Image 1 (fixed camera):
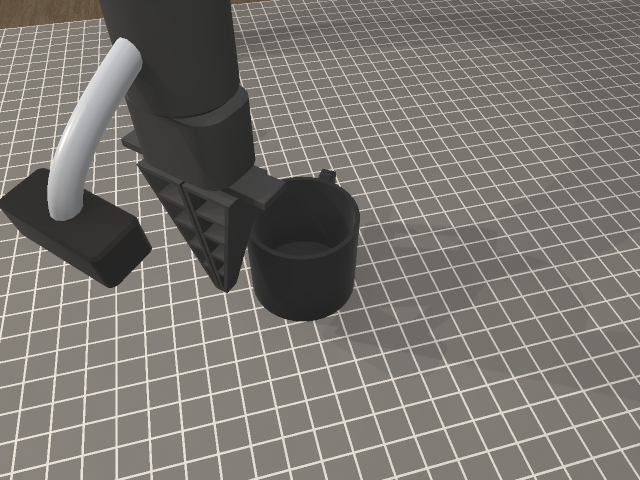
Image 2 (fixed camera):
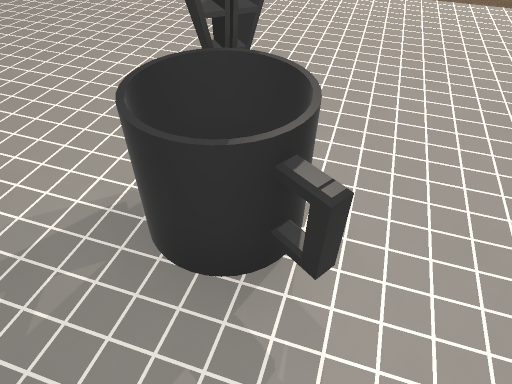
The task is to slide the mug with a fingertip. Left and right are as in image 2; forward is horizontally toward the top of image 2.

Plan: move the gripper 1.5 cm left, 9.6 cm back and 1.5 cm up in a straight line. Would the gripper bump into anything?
Yes
